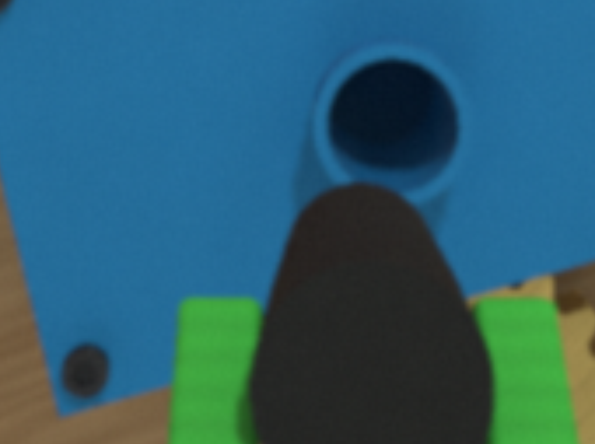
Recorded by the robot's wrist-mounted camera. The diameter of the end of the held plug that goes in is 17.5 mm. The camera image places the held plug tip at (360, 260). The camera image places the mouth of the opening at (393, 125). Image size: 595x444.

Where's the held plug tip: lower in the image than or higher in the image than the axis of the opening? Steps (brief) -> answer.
Tip at (360, 260), opening at (393, 125)
Gap along the axis ≈ 38.8 mm
Pushed straight in, it lands at (348, 179)
Its miss has a component of 53.8 px toward the bottom of the picture
Scale that way ≈ 7.62 px/mm
Offset = 53.8 / 7.62 = 7.1 mm
=> lower
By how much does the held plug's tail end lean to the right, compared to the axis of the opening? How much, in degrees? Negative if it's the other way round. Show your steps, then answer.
Tip at (360, 260)
30 mm back along its center line: (369, 360)
If it were straight, that would be at (375, 365)
The difference has a component of 5.5 px to the left
At about 12.55 px/mm, that's 5.5 / 12.55 = 0.4 mm
Its tail end leans asin(0.4 / 30) = 1° that way, so its tip points to the right
=> -1
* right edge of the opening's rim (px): (459, 125)
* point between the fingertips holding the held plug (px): (365, 318)
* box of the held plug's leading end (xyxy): [284, 182, 435, 339]
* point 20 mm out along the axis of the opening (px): (404, 154)
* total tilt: 1°
